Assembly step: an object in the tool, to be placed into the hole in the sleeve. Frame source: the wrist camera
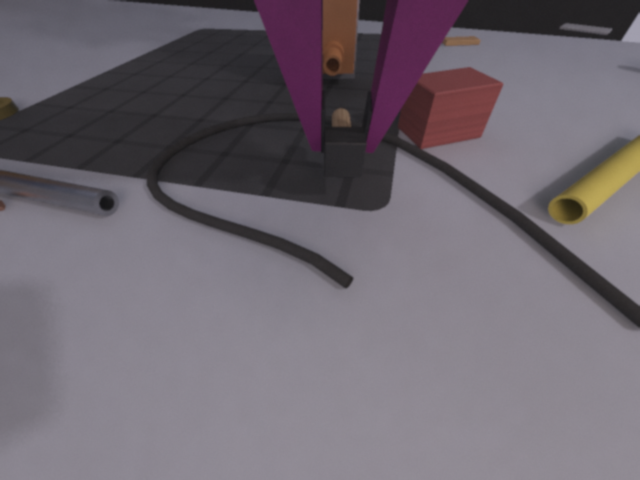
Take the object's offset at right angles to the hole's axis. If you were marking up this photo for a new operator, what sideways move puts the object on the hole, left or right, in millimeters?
Left, 4.3 mm
